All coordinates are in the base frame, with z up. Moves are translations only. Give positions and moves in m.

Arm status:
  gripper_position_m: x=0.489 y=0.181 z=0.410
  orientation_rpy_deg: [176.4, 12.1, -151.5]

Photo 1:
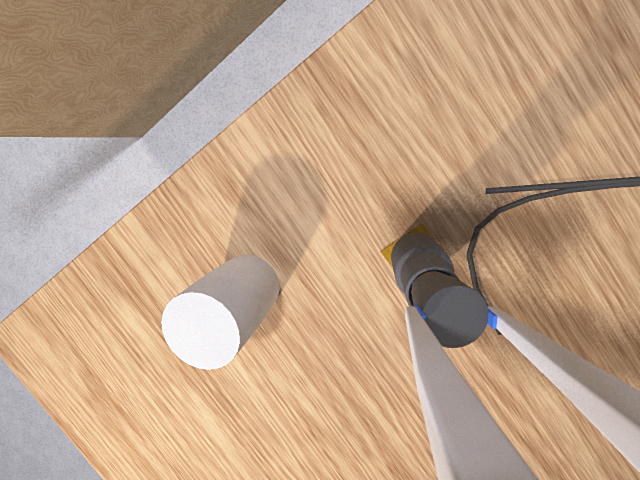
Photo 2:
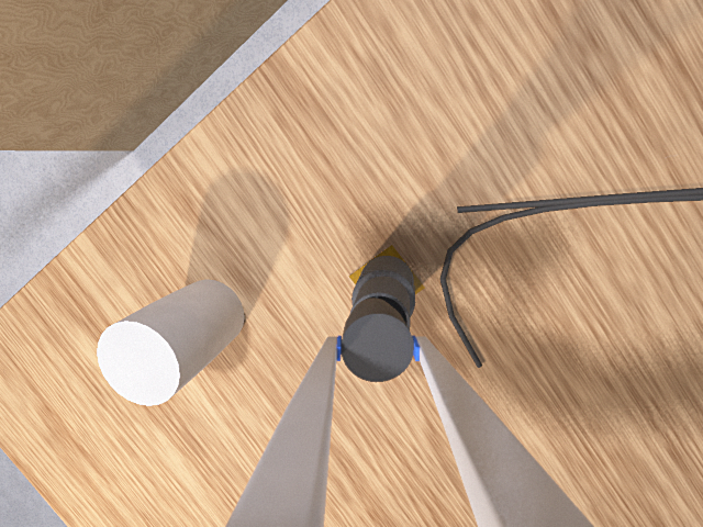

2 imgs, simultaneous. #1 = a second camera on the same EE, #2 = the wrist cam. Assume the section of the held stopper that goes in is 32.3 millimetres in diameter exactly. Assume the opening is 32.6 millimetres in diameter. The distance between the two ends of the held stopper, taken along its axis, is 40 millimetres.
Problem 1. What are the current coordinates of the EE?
x=0.489 y=0.181 z=0.410
